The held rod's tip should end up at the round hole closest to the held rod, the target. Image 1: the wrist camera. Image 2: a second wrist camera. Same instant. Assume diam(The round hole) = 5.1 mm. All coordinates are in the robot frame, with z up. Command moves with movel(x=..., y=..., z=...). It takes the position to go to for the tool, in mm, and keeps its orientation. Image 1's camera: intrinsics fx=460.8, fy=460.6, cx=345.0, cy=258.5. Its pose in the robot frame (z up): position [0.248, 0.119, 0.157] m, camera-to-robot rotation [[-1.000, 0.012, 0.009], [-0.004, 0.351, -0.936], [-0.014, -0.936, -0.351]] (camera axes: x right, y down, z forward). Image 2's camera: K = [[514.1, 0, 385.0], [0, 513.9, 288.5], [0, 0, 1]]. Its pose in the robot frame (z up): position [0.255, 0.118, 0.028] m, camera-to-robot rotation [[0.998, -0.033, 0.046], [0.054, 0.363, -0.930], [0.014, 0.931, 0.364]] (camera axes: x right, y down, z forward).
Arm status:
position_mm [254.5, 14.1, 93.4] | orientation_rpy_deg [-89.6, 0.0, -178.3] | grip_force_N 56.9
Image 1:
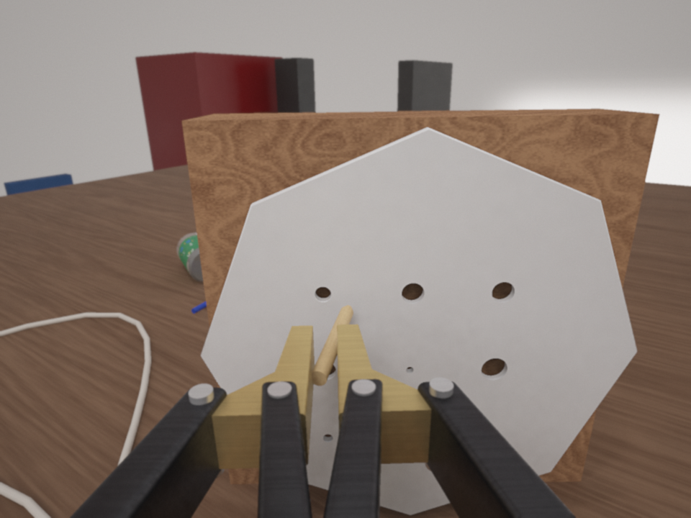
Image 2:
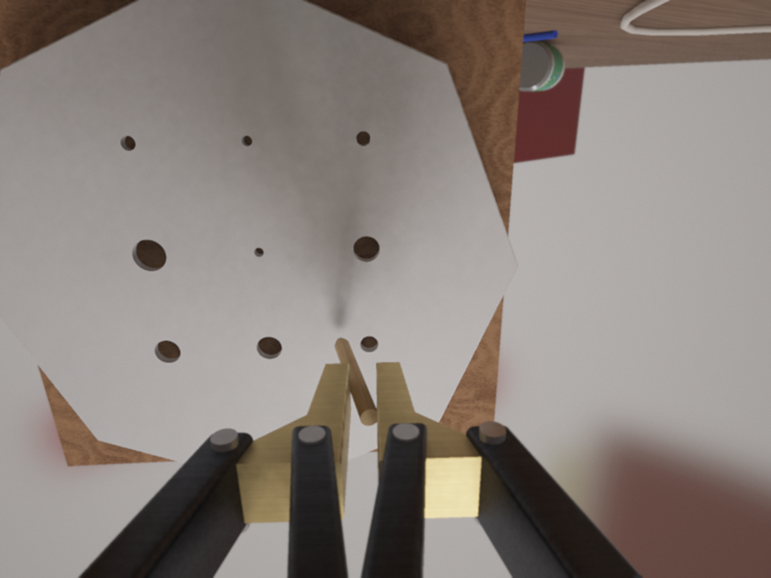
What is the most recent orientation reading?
[-89.6, 0.0, -178.3]
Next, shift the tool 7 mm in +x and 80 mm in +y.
movel(x=261.5, y=94.1, z=93.4)
